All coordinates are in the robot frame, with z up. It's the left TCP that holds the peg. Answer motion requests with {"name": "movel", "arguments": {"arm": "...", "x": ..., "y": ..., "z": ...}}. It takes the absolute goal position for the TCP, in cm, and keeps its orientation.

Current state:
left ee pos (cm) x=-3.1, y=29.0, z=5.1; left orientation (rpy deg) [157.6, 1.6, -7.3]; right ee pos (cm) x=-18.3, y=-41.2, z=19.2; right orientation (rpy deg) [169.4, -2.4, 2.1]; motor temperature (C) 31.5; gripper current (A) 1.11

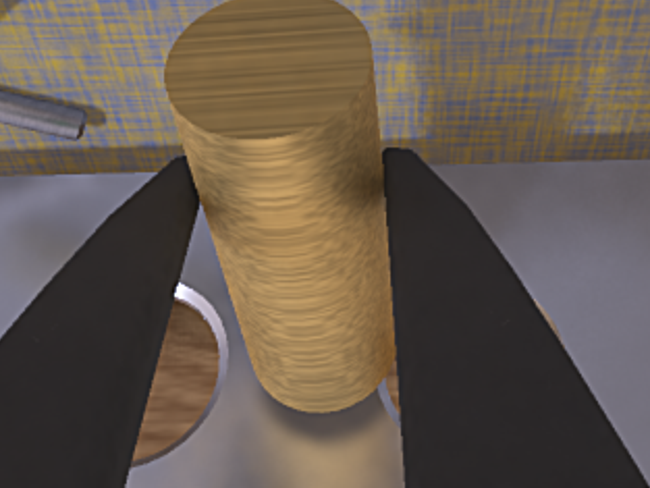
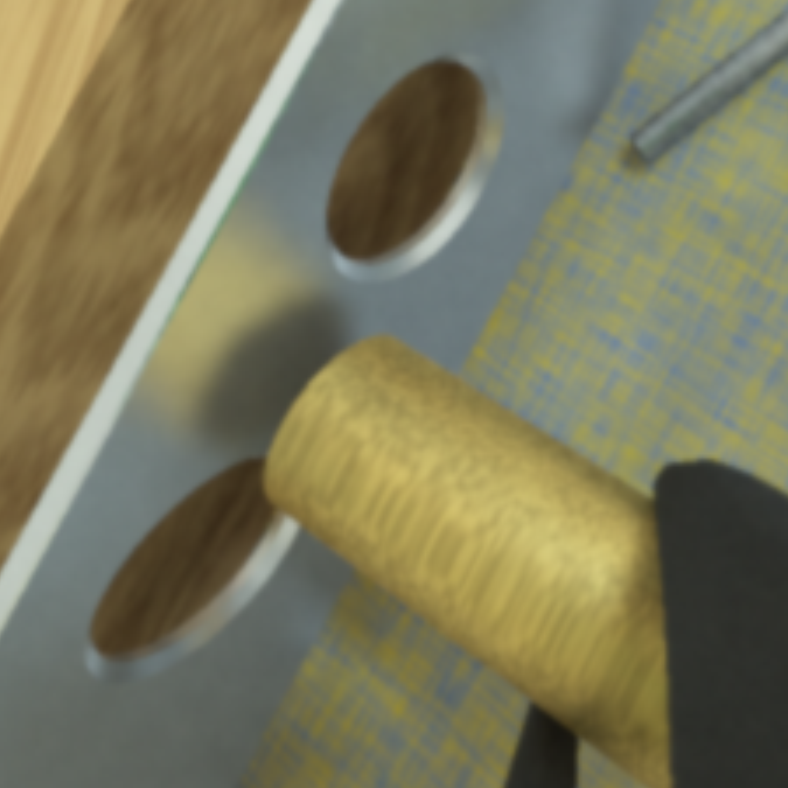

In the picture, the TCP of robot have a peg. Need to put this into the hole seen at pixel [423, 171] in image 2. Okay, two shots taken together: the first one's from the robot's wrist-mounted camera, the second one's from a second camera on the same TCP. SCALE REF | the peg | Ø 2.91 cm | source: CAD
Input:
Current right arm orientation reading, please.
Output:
[169.4, -2.4, 2.1]
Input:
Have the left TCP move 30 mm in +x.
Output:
{"name": "movel", "arguments": {"arm": "left", "x": -0.1, "y": 29.0, "z": 5.1}}
